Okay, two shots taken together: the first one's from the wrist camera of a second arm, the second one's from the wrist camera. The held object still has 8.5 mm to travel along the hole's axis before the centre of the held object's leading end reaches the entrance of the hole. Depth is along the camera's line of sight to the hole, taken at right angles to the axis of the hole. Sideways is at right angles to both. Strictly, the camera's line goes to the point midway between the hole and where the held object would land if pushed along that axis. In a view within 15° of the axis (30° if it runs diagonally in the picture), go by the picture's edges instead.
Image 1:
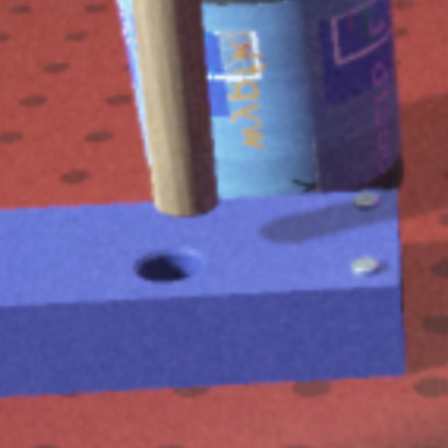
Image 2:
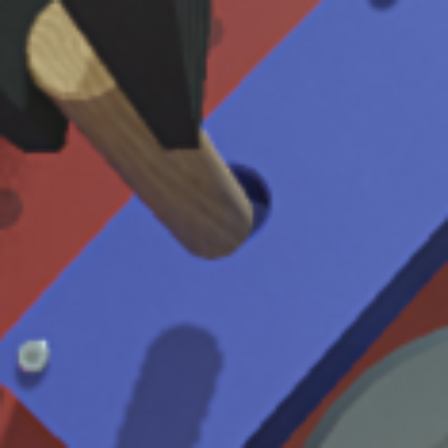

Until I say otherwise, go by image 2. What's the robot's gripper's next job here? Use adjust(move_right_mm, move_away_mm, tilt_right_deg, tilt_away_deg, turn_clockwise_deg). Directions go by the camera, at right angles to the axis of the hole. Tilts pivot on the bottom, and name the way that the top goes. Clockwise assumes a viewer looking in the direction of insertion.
adjust(2.6, 4.5, 2, 4, 0)
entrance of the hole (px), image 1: (169,264)
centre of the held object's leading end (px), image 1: (187,206)
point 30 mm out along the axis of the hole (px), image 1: (136,85)
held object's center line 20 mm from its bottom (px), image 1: (175,82)
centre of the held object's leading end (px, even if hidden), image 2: (213,221)
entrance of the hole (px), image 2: (227,205)
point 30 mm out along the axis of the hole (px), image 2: (182,118)
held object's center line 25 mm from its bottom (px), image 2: (171,165)
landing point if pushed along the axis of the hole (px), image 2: (225,241)
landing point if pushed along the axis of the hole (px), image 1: (195,253)

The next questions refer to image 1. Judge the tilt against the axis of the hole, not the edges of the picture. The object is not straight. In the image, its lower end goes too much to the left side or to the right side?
left

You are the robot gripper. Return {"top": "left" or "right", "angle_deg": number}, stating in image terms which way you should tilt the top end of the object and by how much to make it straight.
{"top": "left", "angle_deg": 4}

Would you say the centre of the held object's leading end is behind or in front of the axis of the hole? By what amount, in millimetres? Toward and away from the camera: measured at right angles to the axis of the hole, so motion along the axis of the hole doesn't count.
2.6 mm behind
